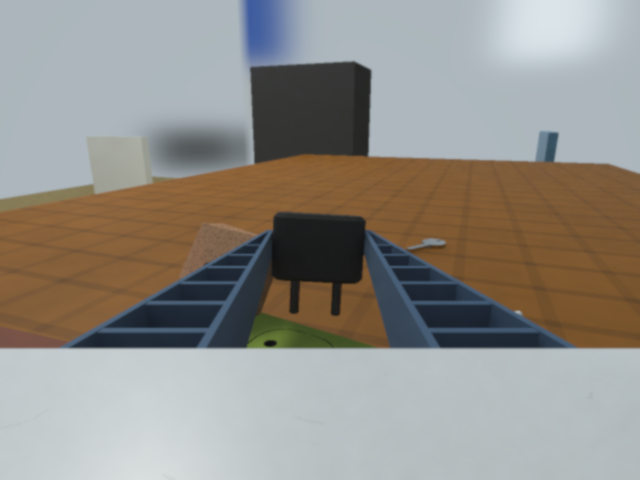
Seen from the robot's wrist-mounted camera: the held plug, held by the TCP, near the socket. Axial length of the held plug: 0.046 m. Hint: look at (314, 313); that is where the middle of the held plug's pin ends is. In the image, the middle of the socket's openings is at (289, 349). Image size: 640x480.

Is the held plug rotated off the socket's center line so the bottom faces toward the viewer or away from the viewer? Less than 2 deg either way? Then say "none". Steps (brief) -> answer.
Bottom at (314, 313)
30 mm back along its center line: (318, 249)
If it were straight, that would be at (314, 251)
The difference has a component of 3.6 px away from the viewer
At about 0.7 px/mm, that's 3.6 / 0.7 = 5.1 mm
Its tail end leans asin(5.1 / 30) = 10° that way, so its bottom points toward the viewer
=> toward
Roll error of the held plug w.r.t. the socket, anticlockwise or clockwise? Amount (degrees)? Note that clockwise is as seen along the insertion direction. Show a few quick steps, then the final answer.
Across its bottom, its midline runs from (289, 312) to (339, 315)
Matched to the socket, that would run from (293, 309) to (336, 319)
So it's rolled about 31° anticlockwise
=> 31 deg anticlockwise
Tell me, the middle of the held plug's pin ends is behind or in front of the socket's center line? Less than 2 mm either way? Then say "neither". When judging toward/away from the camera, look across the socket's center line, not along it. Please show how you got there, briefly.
Bottom at (314, 313), socket at (289, 349)
Gap along the axis ≈ 2.7 mm
Pushed straight in, it lands at (314, 319)
Its miss has a component of 29.8 px away from the viewer
Scale that way ≈ 1.19 px/mm
Offset = 29.8 / 1.19 = 25.0 mm
=> behind
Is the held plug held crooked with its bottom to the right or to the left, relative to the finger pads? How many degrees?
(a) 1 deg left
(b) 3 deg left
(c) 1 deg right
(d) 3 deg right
b
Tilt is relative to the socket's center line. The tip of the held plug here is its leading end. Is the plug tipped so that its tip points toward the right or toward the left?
Its tip points toward the left.
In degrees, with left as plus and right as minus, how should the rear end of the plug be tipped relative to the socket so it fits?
+3°
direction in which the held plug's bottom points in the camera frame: [-0.05, 0.99, 0.10]
